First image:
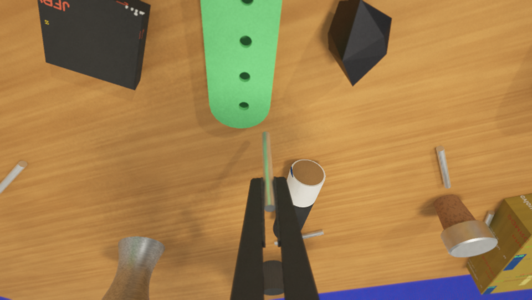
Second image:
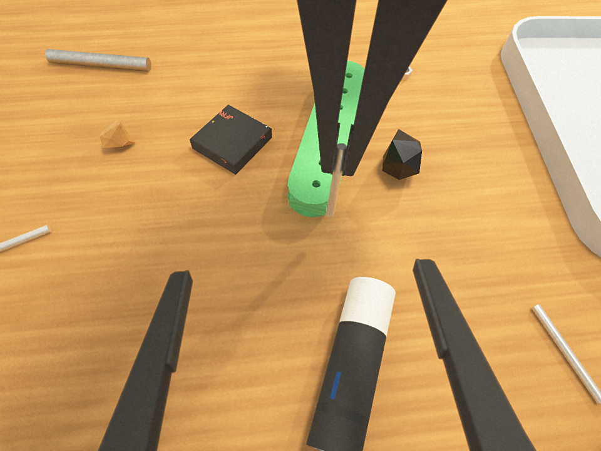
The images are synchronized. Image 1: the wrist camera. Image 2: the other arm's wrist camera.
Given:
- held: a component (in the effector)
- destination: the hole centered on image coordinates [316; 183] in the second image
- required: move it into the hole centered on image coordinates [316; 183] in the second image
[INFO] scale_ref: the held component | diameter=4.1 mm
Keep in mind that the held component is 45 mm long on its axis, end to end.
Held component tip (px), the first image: [265, 134]
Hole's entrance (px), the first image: [243, 106]
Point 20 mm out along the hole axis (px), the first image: [242, 137]
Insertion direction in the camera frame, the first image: [-0.04, -0.72, 0.69]
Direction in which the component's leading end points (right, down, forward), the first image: [-0.04, -0.63, 0.78]
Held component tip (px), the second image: [329, 213]
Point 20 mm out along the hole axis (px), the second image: [318, 159]
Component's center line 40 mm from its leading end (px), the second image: [340, 155]
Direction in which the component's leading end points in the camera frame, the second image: [-0.05, 0.59, 0.80]
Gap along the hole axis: 0 mm
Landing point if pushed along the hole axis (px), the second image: [329, 214]
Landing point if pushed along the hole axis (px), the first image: [265, 134]

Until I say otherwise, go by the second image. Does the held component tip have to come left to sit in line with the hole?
Yes

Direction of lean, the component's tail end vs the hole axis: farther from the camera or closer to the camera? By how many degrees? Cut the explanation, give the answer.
Farther, 7°

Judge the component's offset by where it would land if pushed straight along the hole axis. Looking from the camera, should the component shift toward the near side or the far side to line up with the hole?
Far side

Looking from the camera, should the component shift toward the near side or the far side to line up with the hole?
Far side
